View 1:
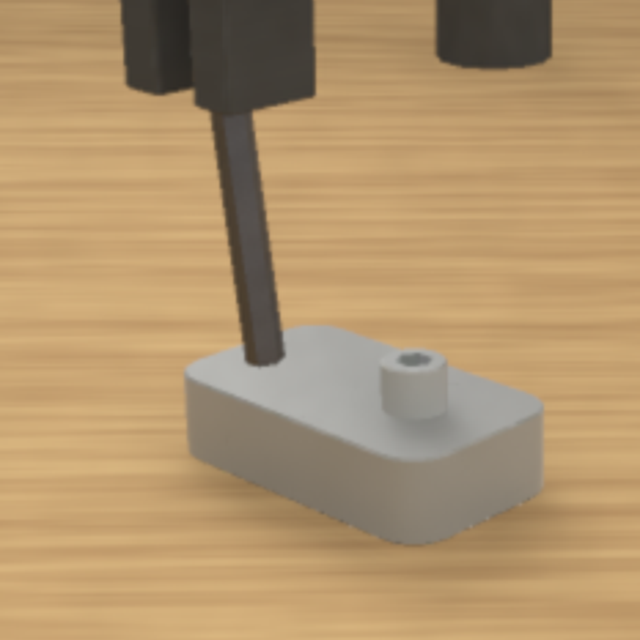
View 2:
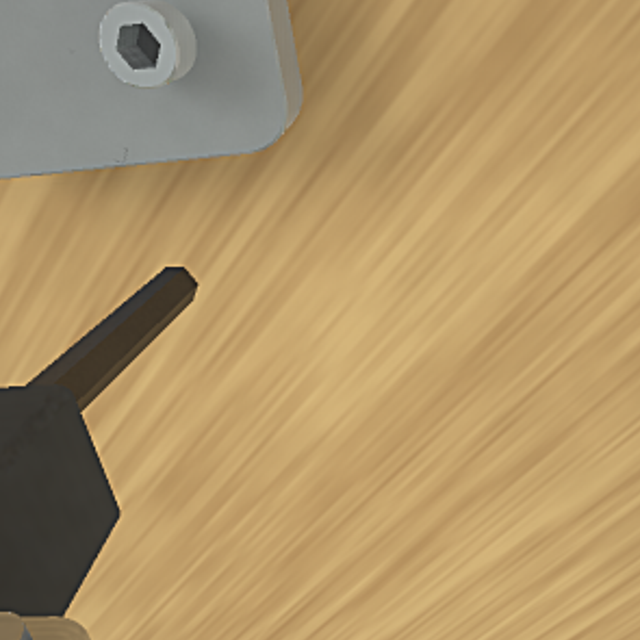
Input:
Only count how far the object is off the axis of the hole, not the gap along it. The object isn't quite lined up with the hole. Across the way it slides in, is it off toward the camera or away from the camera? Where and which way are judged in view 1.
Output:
toward
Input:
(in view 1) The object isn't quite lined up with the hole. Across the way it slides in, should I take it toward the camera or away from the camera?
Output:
away
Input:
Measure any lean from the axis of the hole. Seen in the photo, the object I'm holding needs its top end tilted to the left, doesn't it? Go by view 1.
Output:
No
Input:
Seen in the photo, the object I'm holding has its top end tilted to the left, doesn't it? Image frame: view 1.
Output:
Yes
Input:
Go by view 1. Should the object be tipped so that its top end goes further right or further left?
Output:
right
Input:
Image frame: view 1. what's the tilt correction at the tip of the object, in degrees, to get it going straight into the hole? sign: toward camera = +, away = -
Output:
-6°
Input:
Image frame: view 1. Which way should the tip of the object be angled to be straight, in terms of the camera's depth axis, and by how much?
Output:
Away from the camera, 6°
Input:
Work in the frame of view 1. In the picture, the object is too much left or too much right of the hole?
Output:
Too much left
